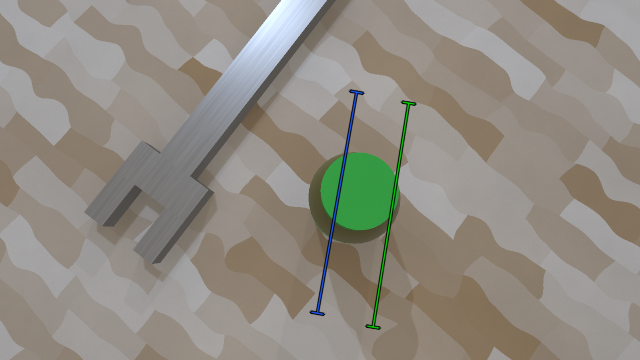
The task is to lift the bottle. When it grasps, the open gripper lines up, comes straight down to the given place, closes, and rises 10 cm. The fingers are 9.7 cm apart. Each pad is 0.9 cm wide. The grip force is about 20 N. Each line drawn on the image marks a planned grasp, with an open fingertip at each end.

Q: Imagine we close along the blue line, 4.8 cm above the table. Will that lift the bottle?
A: Yes.

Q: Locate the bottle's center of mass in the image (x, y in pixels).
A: (351, 201)
